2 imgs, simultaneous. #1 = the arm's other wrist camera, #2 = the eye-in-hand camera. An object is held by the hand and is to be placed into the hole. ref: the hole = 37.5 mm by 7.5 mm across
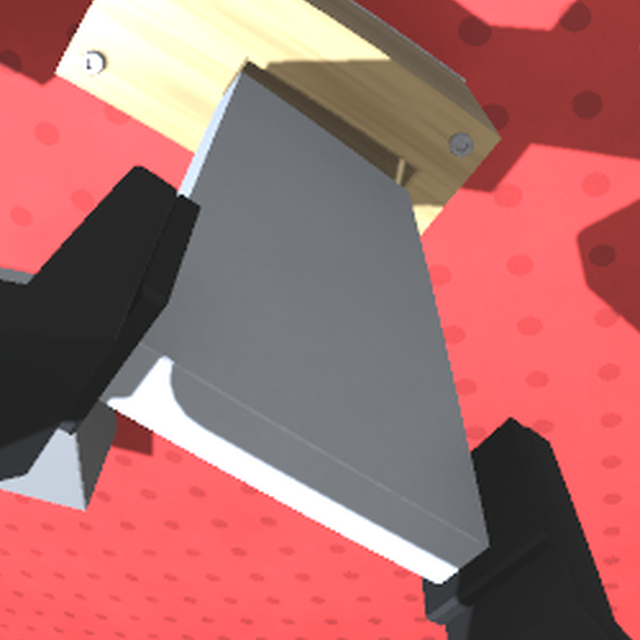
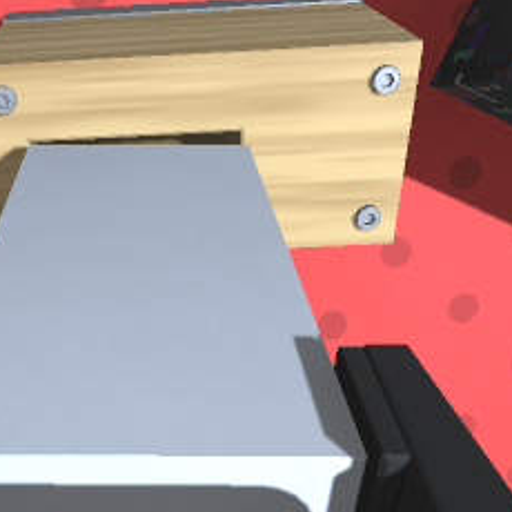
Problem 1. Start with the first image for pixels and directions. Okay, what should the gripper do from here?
Twist the object 3.1° counterclockwise, as seen from its tail end. Move the object 1 mm right and 1 mm closer to the camera. Then push it straight in.
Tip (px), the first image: (316, 146)
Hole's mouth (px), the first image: (323, 131)
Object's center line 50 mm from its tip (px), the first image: (312, 281)
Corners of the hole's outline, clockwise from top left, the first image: (248, 60), (417, 170), (393, 200), (225, 94)
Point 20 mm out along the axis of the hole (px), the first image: (323, 169)
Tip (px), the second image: (138, 164)
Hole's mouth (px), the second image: (134, 159)
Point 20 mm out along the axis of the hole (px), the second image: (134, 198)
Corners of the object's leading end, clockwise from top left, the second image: (29, 144), (248, 144), (244, 185), (32, 184)
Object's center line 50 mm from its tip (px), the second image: (137, 298)
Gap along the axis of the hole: 7 mm
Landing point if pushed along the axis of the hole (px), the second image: (138, 152)
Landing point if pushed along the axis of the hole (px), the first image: (316, 134)
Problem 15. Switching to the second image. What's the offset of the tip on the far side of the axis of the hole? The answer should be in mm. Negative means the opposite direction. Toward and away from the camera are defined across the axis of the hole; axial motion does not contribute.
-1
